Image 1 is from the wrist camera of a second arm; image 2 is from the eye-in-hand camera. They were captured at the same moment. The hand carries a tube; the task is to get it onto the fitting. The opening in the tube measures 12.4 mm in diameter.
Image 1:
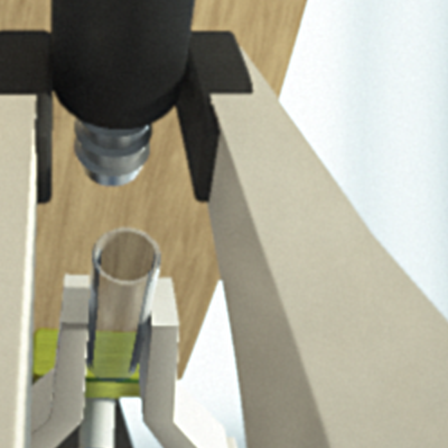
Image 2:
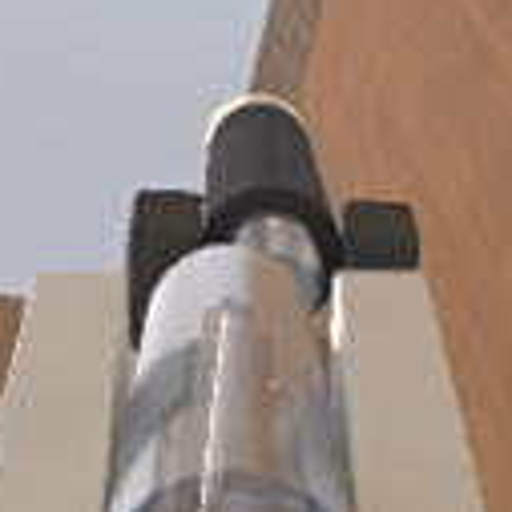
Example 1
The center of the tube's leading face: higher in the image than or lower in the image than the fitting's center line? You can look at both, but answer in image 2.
Higher

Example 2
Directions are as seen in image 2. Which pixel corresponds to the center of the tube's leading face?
(229,326)

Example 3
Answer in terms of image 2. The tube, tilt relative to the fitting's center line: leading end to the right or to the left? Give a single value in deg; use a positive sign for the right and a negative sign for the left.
0.0

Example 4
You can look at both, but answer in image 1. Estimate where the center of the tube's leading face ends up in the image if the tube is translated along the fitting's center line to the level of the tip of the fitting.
(142,129)

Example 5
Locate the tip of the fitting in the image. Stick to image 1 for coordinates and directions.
(110,163)

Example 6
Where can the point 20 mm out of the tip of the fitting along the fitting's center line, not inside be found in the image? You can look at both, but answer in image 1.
(105,231)

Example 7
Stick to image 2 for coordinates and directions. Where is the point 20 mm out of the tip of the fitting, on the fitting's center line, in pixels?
(281,343)

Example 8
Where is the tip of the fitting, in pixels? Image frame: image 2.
(275,293)

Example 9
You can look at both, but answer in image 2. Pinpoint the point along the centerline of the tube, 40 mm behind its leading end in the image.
(229,503)

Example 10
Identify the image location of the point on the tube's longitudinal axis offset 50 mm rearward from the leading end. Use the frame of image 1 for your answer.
(112,352)

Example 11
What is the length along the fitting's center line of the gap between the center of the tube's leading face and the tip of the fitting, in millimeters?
40.4 mm

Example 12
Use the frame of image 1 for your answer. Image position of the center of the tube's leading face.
(126,255)

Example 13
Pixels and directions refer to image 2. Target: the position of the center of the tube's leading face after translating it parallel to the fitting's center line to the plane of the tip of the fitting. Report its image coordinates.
(229,229)

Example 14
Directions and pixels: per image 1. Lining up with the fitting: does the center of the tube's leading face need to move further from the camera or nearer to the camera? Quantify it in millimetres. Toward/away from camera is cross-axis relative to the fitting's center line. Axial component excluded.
Nearer, 7.9 mm
